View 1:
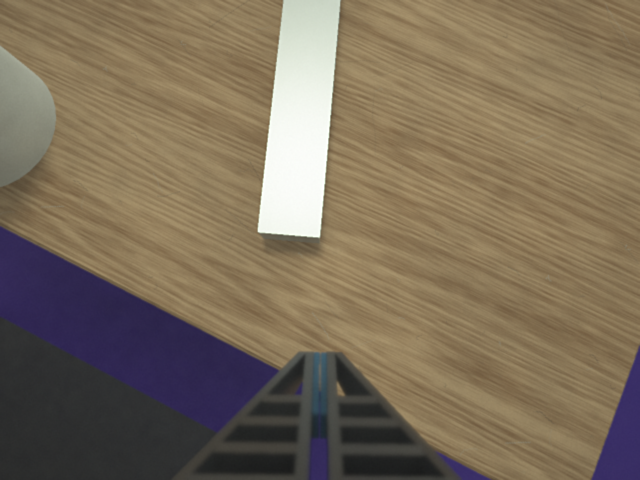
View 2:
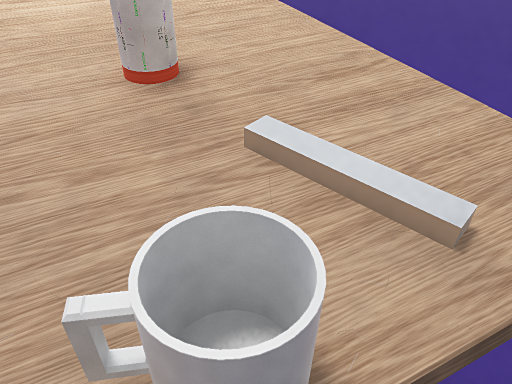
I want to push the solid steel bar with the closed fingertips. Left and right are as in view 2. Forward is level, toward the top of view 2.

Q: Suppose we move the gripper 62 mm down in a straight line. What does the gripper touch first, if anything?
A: Nothing
